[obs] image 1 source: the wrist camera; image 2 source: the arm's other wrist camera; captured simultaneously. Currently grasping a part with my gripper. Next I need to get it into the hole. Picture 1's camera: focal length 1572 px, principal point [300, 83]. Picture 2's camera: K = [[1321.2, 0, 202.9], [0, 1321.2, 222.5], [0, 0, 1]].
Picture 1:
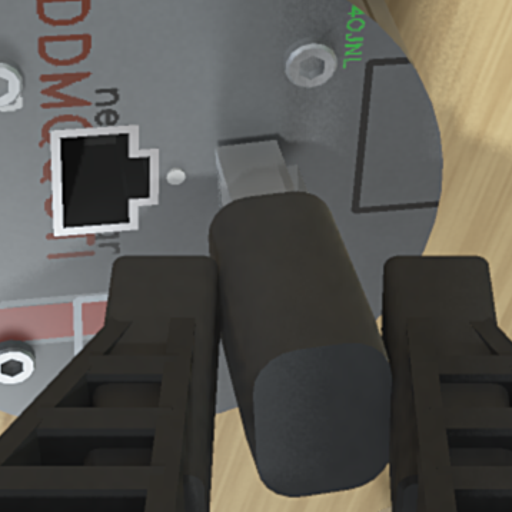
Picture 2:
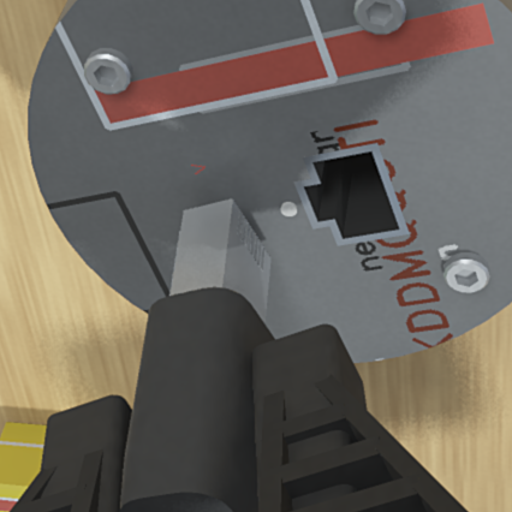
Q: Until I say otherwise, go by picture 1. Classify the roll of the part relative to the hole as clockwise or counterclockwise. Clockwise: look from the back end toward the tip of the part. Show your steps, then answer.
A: Across its tip, its midline runs from [207, 194] to [287, 184]
Matched to the hole, that would run from [207, 192] to [287, 186]
So it's rolled about 4° counterclockwise
Answer: Counterclockwise
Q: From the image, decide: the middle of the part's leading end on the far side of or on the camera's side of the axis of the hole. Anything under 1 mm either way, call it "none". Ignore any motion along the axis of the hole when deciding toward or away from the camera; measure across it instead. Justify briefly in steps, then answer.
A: Picture 1: tip at [247, 189], hole at [95, 181]
Picture 2: tip at [228, 233], hole at [356, 196]
Let g be the gap along the axis, d the offset away from picture 1's camera, and s the offset to the right in picture 1
s ≈ 15.8 mm
In picture 1 it looks 3.5 mm out along the axis: 0.61 g + 0.79 d - 0.06 s = 3.5
In picture 2 it looks 6.7 mm out along the axis: 0.63 g - 0.65 d + 0.42 s = 6.7
Solving: g = 3.3 mm, d = 3.1 mm
Answer: Far side
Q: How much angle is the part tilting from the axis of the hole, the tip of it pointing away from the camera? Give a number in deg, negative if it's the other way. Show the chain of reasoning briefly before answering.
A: If it were straight, the part would be seen about 39° from end-on
It's seen about 30° from end-on
Its back end leans 39 - 30 = 9° towards the camera, so its tip points away from the camera
Answer: 9
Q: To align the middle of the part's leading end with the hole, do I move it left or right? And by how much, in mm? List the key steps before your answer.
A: Tip at [247, 189], hole at [95, 181]
Gap along the axis ≈ 3.2 mm
Pushed straight in, it lands at [242, 172]
Its miss has a component of 146.0 px right
Scale that way ≈ 9.22 px/mm
Offset = 146.0 / 9.22 = 15.8 mm
Answer: 15.8 mm left
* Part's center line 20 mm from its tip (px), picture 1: [280, 288]
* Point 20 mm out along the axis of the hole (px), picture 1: [114, 305]
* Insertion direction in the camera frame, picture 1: [-0.20, -0.56, 0.81]
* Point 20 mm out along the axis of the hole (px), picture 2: [340, 310]
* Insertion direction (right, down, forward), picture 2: [0.17, -0.64, 0.75]
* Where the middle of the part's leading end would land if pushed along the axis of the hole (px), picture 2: [232, 216]
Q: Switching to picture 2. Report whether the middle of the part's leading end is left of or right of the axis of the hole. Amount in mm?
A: 14.5 mm left
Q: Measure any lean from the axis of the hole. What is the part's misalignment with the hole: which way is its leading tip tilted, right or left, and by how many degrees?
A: Left, 5 degrees
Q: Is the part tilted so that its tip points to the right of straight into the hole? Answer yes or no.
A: no
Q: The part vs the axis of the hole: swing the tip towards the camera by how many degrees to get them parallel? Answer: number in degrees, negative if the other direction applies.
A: -8
